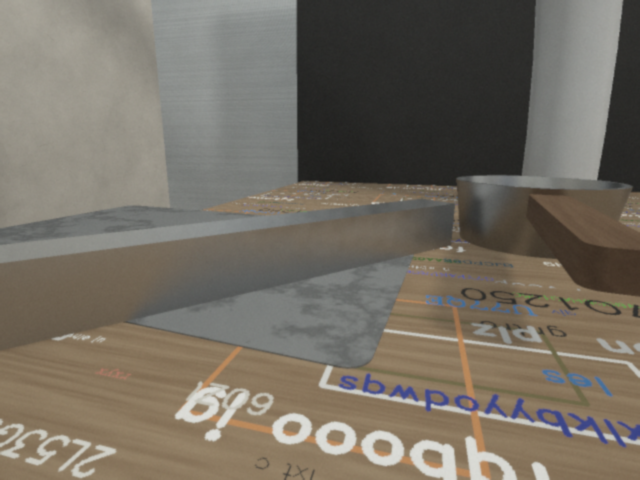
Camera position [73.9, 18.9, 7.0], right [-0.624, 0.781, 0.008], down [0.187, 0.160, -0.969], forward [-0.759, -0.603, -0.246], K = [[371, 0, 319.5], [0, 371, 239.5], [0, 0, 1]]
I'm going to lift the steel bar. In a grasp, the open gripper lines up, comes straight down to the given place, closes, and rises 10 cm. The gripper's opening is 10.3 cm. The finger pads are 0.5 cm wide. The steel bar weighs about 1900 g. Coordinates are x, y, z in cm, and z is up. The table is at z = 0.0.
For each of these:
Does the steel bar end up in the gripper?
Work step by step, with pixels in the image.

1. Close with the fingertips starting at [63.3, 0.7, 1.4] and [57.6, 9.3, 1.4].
Open fingertips: [181, 249] and [369, 255]
Their height above the table: 1.4 cm
Way in: clear.
The fingers overlap it by 1.7 cm from their tips.
They meet a corner or a slope.
That's too steep for friction to hold.
Answer: No.
